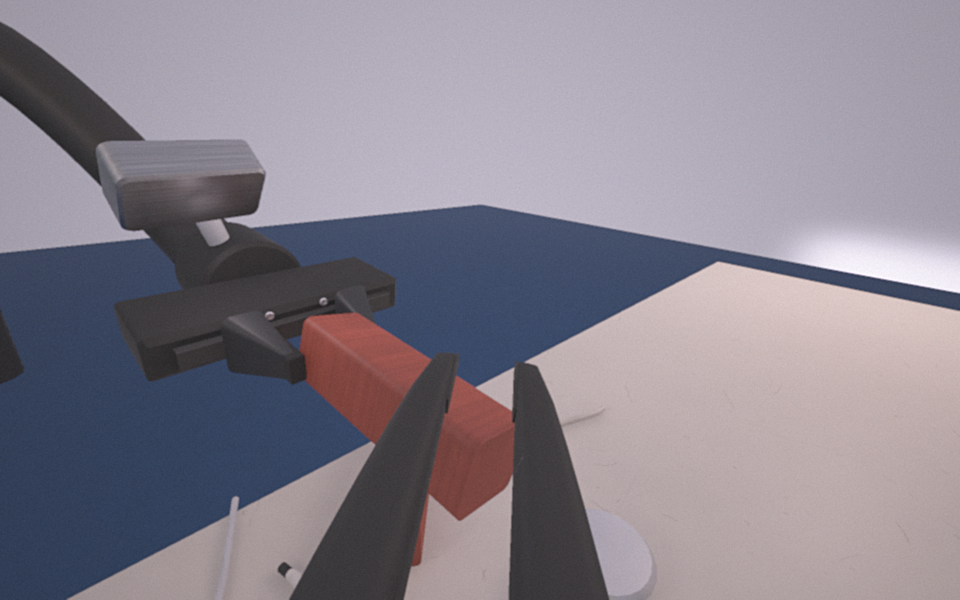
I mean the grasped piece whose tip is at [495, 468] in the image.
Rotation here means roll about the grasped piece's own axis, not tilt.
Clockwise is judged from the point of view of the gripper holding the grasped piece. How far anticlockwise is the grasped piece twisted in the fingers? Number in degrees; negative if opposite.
13
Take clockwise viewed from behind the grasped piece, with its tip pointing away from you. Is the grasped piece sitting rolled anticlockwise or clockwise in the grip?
Anticlockwise
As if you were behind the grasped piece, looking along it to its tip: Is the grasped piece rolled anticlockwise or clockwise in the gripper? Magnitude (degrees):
Anticlockwise, 13 deg
